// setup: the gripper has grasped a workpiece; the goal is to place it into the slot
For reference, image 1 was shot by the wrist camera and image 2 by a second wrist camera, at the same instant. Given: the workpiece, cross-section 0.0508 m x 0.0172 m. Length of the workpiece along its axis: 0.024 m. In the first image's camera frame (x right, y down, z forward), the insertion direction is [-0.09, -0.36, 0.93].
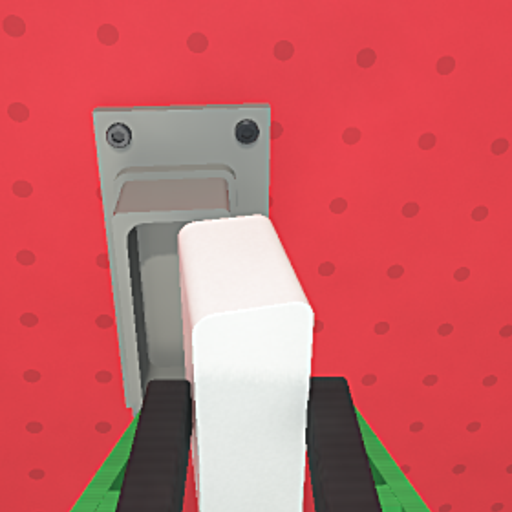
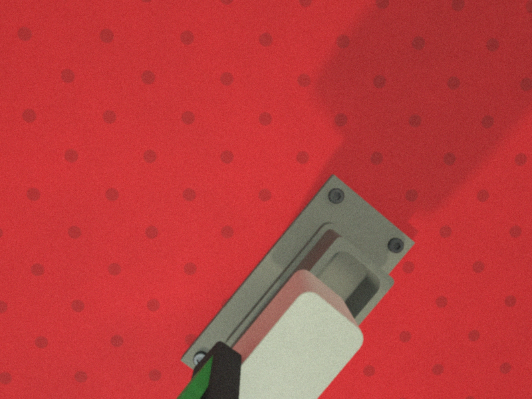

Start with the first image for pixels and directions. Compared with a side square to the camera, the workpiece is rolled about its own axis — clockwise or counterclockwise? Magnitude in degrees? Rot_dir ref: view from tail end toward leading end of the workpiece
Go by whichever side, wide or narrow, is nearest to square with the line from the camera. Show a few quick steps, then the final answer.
Across its leading end, its midline runs from x=183, y=337 to x=270, y=323
Square to the camera, that would run from x=184, y=342 to x=270, y=318
So it's rolled about 10° clockwise
Final answer: 10° clockwise
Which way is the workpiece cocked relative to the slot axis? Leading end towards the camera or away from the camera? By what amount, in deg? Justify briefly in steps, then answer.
If it were straight, the workpiece would be seen about 42° from end-on
It's seen about 43° from end-on
Its tail end leans 43 - 42 = 1° away from the camera, so its leading end points towards the camera
Final answer: 1° towards
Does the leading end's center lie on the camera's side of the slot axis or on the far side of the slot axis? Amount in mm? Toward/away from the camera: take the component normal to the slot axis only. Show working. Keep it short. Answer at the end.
The first image: leading end at x=227, y=330, slot at x=178, y=323
The second image: leading end at x=268, y=353, slot at x=310, y=326
Let g be the gap along the axis, d the offset away from the first image's camera, and s the offset to the right in the first image
s ≈ 10.3 mm
In the first image it looks 1.2 mm out along the axis: 0.66 g + 0.75 d - 0.05 s = 1.2
In the second image it looks 2.4 mm out along the axis: 0.44 g - 0.42 d - 0.79 s = 2.4
Solving: g = 14.2 mm, d = -10.2 mm
Final answer: 10.2 mm to the camera's side
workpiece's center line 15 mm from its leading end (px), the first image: x=242, y=393
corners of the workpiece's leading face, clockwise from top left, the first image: x=176, y=223, x=272, y=212, x=268, y=416, x=188, y=431
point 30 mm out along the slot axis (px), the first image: x=170, y=445
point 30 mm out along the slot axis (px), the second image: x=331, y=381
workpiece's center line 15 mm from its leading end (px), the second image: x=265, y=379
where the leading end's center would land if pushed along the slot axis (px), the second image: x=265, y=330
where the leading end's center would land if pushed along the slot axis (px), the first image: x=225, y=284
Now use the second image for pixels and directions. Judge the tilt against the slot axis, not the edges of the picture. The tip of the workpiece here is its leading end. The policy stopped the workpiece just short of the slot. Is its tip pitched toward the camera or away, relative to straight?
Its tip is pitched away from the camera.
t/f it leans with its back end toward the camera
true
